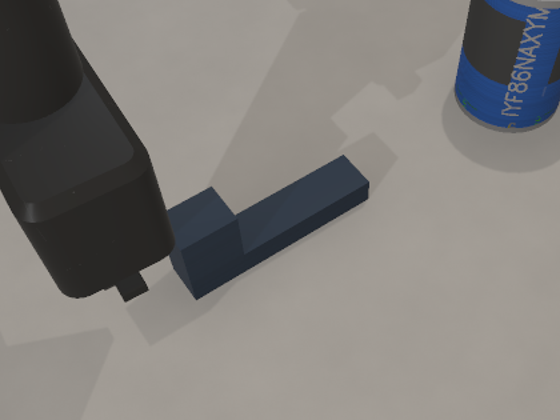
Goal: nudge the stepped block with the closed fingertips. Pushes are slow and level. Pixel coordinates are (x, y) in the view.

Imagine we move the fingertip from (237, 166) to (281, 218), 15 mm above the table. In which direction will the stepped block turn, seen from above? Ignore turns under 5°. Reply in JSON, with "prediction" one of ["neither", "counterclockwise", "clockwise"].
{"prediction": "clockwise"}
